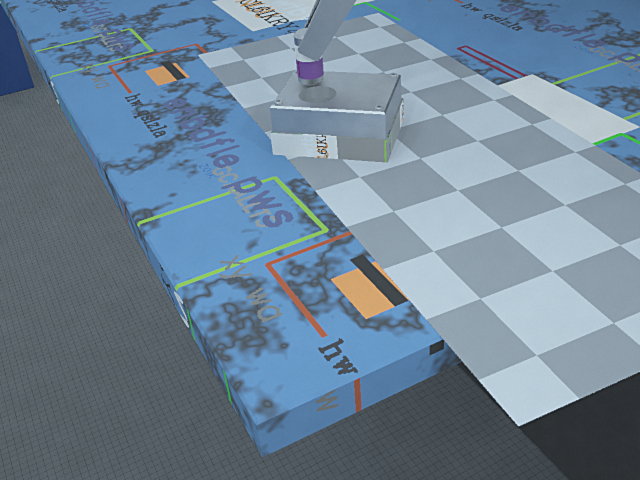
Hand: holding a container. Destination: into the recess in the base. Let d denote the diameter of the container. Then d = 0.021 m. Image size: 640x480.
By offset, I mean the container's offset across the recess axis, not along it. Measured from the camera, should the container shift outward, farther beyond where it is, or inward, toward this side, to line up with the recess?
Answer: Inward
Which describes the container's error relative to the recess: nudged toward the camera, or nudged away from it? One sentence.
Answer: It's nudged away from the camera.
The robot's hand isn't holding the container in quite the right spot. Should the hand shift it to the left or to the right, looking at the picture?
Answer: It should shift it to the right.
